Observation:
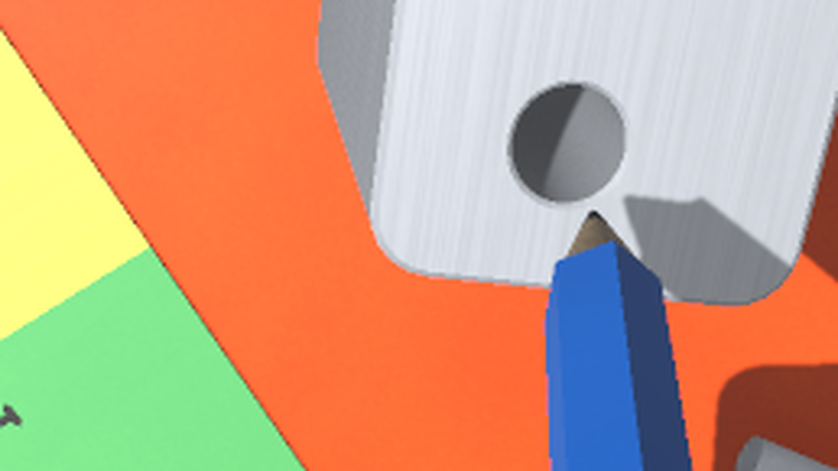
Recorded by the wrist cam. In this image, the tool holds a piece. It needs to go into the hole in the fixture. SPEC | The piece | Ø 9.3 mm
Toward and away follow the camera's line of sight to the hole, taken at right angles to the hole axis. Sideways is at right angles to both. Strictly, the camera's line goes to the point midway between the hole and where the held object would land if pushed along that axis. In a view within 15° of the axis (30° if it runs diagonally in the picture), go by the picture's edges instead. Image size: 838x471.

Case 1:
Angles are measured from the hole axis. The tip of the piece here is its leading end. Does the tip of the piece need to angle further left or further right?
Further left
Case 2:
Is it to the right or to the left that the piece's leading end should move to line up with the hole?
Right
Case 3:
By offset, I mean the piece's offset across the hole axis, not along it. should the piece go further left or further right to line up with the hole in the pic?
further right
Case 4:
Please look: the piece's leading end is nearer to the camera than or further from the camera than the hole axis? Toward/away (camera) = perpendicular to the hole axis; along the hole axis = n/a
Further
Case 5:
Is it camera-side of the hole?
No.
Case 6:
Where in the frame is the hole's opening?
[569, 146]
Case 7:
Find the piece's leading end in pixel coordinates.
[593, 215]
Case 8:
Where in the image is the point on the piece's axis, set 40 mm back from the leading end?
[614, 422]
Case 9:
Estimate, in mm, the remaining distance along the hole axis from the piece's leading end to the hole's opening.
11.6 mm
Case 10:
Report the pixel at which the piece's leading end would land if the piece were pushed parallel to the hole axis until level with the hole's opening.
[566, 171]
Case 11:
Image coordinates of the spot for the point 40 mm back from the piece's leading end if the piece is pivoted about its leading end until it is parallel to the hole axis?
[715, 417]
